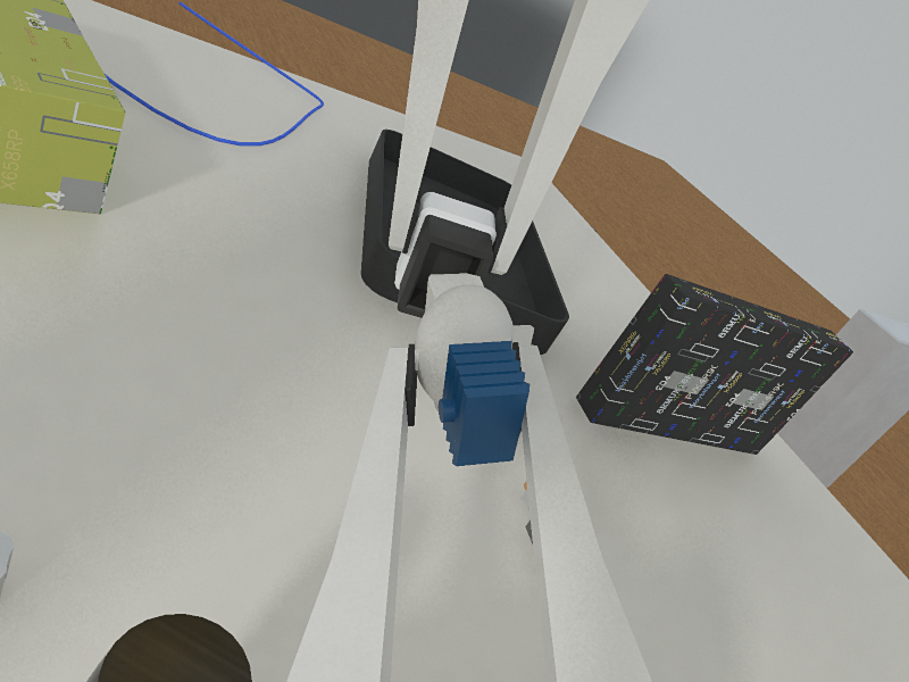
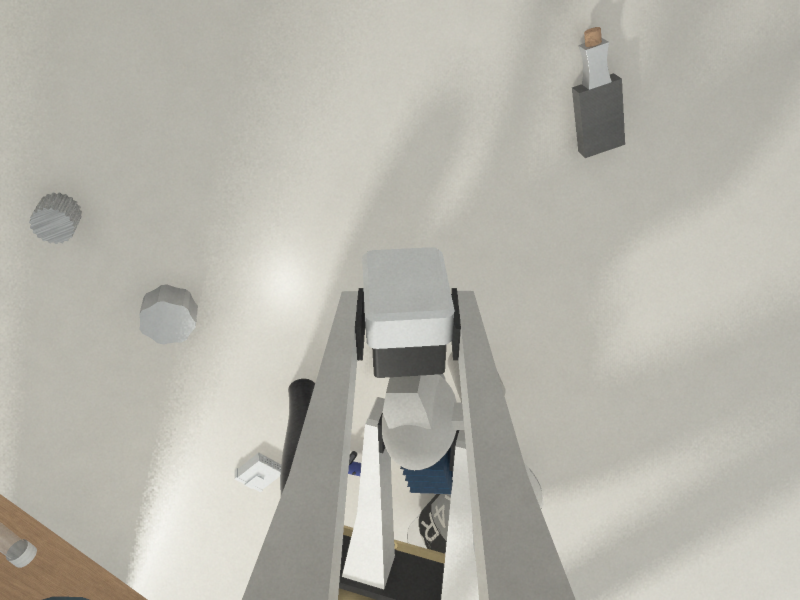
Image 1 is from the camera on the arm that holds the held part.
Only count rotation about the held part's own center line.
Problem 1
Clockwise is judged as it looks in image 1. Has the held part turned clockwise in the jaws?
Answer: yes
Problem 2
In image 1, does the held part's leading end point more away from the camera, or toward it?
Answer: away
